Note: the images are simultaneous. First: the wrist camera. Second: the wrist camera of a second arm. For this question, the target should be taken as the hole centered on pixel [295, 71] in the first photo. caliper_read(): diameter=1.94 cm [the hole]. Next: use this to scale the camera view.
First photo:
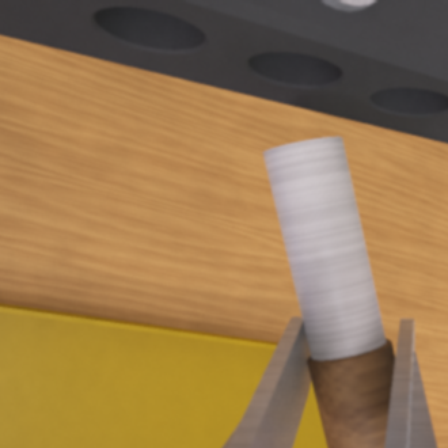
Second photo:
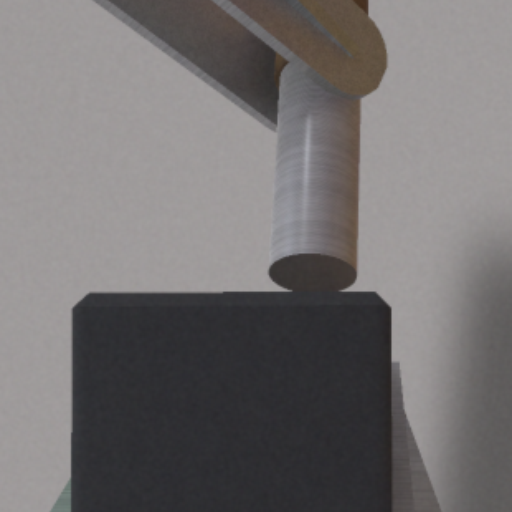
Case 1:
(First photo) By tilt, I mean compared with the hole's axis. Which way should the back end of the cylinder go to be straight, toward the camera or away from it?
Toward the camera, by 9°.

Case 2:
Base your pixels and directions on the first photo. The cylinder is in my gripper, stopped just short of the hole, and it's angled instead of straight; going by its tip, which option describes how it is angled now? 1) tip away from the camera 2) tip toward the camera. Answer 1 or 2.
2

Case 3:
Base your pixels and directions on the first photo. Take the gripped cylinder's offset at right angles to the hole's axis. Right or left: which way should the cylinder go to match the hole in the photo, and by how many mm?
Left, 2 mm

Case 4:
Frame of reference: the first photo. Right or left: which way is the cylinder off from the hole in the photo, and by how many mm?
Right, 2 mm

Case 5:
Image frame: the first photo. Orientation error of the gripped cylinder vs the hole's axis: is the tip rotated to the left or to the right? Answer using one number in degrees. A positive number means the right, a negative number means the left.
-16

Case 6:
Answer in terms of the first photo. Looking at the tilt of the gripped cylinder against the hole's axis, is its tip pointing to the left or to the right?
left

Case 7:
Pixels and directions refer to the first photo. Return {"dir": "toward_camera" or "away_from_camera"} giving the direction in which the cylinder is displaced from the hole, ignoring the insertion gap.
{"dir": "away_from_camera"}
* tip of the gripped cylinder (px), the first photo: (302, 145)
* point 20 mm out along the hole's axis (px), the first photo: (290, 166)
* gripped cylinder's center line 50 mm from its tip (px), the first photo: (350, 355)
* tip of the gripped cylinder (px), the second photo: (312, 274)
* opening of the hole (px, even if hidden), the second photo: (259, 330)
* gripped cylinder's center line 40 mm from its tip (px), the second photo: (319, 113)
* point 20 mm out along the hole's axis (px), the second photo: (259, 230)
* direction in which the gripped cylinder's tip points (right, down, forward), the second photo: [-0.01, 0.94, -0.34]
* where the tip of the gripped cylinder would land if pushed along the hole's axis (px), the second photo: (313, 333)
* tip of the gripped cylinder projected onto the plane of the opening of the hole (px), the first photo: (305, 92)

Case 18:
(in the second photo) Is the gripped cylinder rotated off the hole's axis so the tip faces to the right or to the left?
left

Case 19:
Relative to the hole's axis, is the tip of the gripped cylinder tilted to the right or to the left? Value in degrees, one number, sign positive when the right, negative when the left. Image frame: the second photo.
-3
